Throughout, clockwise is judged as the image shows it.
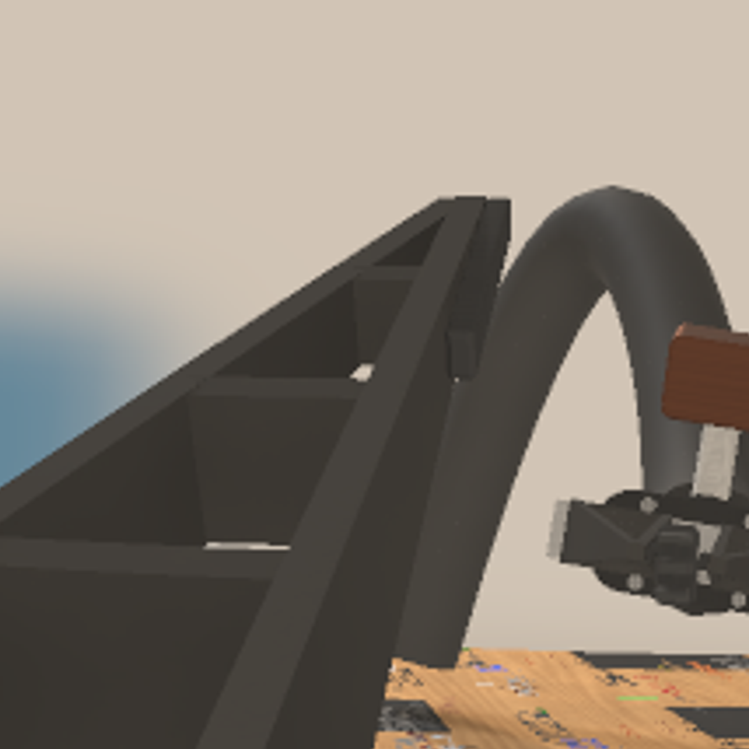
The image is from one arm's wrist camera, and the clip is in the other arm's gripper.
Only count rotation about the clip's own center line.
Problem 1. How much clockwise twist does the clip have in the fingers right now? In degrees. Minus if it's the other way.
-6.5
